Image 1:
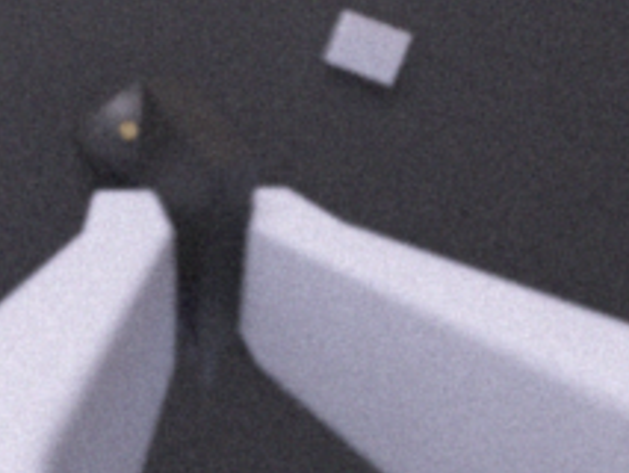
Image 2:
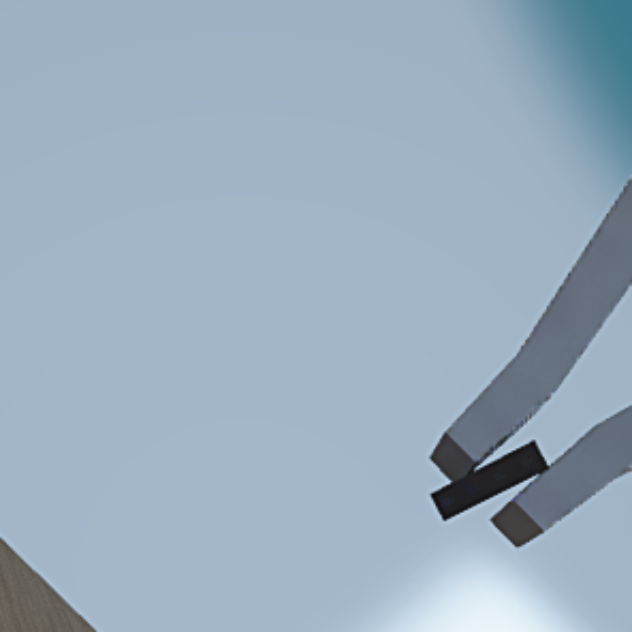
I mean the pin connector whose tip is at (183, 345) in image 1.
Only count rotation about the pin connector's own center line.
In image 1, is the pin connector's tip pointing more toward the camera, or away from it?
away
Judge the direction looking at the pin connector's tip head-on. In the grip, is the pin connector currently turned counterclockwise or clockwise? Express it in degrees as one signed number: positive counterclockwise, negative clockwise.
-16
